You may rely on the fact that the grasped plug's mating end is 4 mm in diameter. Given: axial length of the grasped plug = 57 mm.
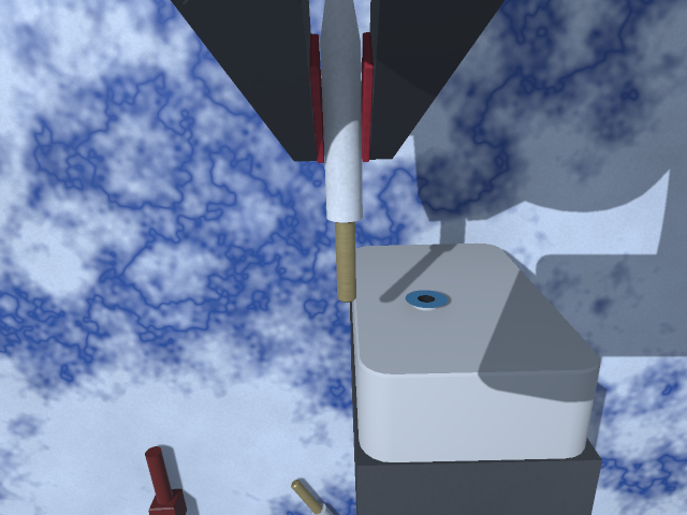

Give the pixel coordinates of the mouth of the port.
(426, 298)
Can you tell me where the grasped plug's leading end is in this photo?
(346, 299)
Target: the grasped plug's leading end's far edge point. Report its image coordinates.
(347, 296)
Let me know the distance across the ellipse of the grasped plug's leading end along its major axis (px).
13 px
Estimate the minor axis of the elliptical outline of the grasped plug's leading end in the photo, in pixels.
6 px
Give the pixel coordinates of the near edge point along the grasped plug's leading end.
(346, 302)
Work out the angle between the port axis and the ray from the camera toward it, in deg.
64.8°
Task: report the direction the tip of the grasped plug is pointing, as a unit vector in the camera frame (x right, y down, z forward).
[0.03, 0.93, 0.36]
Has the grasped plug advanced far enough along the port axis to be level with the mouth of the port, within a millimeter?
No
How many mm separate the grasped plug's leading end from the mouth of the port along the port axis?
7 mm
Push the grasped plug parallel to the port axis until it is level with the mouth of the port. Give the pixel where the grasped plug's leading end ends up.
(347, 329)
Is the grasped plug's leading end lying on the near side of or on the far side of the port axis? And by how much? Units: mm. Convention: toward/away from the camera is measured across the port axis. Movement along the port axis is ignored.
Near side, 16 mm
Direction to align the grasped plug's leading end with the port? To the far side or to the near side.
Far side
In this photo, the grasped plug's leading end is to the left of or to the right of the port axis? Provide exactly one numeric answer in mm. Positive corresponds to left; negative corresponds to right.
18
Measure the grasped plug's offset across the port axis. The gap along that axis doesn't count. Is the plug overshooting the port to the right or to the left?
left
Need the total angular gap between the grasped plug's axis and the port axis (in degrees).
0.4°
